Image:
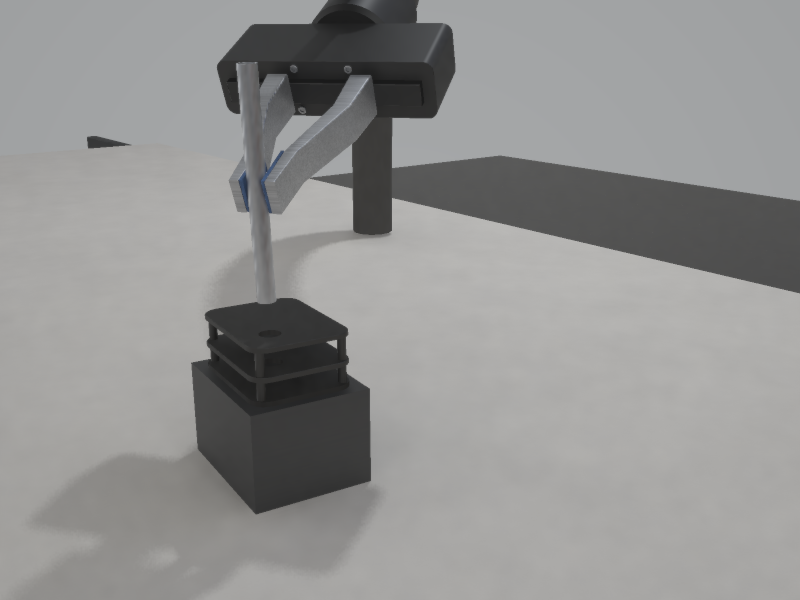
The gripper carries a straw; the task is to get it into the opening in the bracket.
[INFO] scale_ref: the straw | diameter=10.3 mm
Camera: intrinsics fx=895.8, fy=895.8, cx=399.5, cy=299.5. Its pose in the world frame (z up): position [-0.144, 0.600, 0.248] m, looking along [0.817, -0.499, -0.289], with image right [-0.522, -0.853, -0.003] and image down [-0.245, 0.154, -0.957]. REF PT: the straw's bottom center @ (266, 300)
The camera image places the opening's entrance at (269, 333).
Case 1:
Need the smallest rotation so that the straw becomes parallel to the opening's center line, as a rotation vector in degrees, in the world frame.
[3, 3, 0]

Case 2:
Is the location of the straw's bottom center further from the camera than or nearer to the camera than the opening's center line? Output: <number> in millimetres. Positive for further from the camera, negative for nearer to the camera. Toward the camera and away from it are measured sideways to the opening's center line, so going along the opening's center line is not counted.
-2

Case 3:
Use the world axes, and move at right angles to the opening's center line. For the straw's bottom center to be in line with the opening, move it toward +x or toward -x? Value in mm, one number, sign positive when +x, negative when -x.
2

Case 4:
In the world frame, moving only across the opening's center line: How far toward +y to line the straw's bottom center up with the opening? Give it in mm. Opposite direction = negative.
-2

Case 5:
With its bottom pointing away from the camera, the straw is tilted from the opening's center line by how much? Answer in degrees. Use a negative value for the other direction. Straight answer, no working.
3.9

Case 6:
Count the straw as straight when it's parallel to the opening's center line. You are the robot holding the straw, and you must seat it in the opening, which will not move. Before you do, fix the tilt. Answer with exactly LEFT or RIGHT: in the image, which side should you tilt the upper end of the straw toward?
RIGHT

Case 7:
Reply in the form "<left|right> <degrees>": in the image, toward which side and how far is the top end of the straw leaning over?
left 1.9

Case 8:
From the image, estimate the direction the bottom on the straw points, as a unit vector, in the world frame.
[0.05, -0.06, -1.00]

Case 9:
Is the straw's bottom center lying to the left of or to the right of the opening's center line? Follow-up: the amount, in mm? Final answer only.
Left, 1 mm

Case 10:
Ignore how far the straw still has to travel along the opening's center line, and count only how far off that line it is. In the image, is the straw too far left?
Yes
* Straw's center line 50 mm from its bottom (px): (259, 209)
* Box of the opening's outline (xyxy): [258, 330, 281, 337]
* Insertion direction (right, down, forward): [0.00, 0.96, 0.29]
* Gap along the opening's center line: 19 mm
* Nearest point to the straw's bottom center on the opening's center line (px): (268, 299)
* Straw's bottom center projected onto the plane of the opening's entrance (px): (268, 335)
